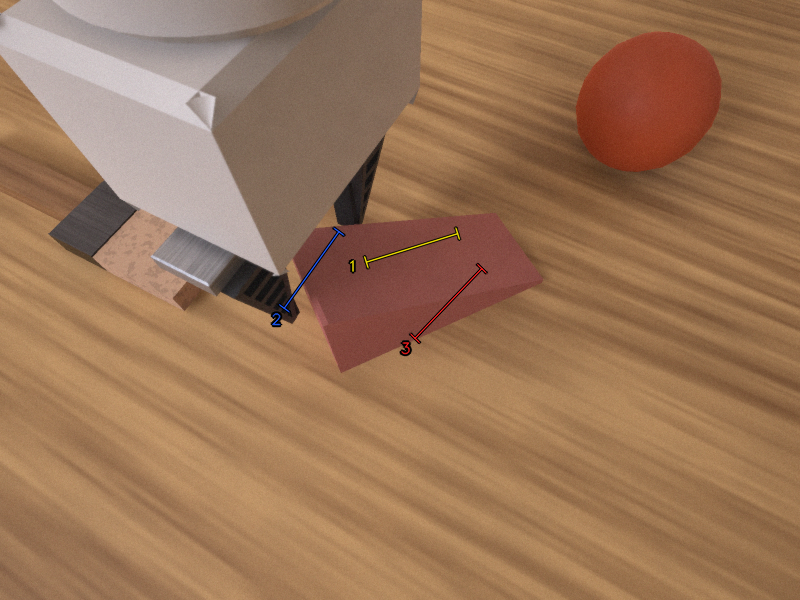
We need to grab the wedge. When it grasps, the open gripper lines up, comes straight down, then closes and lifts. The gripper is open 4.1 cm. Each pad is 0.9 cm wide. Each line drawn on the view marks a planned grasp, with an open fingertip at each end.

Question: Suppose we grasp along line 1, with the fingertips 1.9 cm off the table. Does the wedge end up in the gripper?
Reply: No
